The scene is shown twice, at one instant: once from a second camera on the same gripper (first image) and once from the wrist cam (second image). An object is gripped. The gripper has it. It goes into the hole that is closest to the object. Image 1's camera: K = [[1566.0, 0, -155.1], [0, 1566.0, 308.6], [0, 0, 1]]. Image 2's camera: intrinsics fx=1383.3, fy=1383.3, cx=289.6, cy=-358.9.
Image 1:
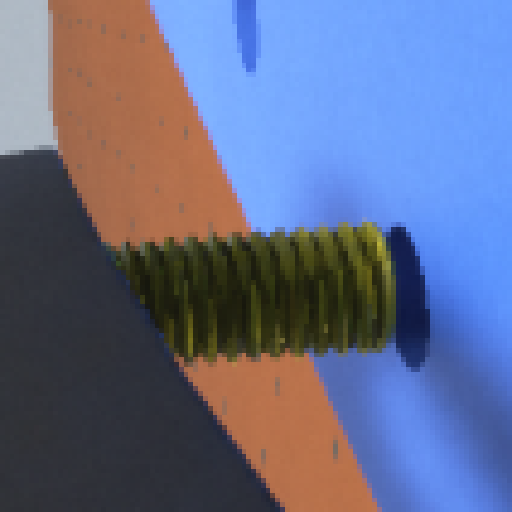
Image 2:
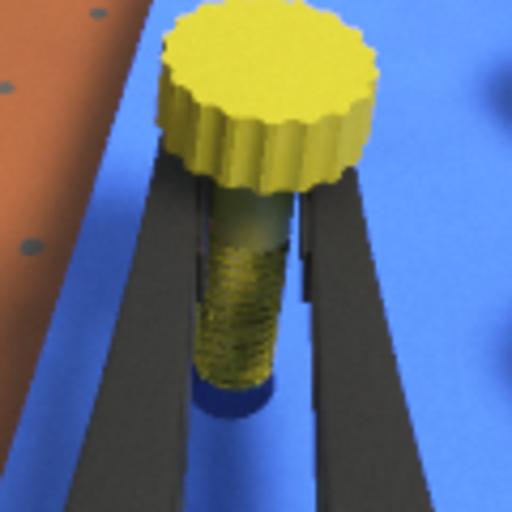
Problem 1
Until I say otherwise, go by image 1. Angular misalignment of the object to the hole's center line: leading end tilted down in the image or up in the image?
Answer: down

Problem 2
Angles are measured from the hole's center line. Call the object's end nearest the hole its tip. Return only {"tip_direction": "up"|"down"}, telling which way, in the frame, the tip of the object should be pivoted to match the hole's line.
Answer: {"tip_direction": "up"}

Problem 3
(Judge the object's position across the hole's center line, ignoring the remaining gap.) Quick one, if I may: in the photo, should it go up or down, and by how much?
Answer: Down, 0.8 mm

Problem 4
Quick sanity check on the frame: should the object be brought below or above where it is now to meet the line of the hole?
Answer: Below

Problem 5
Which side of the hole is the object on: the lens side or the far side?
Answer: the far side

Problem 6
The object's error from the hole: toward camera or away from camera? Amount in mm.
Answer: Away from camera, 1.1 mm.

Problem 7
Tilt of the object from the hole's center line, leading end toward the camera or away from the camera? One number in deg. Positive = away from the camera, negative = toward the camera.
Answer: 1

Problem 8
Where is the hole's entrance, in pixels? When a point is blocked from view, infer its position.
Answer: [405, 297]

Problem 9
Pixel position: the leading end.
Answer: [377, 286]

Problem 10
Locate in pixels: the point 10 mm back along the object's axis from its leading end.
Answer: [206, 299]

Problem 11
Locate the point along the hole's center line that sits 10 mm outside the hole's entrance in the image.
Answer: [231, 318]

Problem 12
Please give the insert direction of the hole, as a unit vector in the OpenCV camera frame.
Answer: [0.99, -0.12, -0.07]

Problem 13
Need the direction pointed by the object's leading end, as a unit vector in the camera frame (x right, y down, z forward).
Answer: [1.00, -0.07, -0.05]

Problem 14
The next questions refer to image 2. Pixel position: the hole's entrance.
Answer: [229, 380]

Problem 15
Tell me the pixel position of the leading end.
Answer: [232, 359]

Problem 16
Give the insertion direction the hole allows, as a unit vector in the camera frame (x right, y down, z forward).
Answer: [-0.06, 0.95, 0.30]

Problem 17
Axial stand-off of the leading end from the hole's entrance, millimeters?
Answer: 1.2 mm

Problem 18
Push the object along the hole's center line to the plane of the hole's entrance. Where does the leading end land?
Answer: [232, 369]

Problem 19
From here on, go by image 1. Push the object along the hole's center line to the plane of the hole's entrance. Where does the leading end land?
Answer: [398, 284]

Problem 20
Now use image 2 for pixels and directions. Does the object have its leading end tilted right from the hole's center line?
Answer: no

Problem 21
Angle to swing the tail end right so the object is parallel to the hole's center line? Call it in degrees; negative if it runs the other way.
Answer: -3
